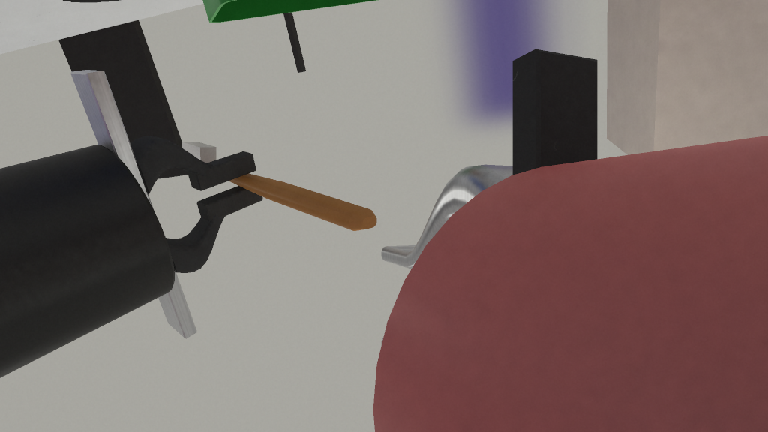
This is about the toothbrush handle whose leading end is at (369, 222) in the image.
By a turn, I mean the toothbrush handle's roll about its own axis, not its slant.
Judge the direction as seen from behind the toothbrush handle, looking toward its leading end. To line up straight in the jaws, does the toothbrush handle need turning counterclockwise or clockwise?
Clockwise

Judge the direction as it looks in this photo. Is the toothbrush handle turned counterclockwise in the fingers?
No
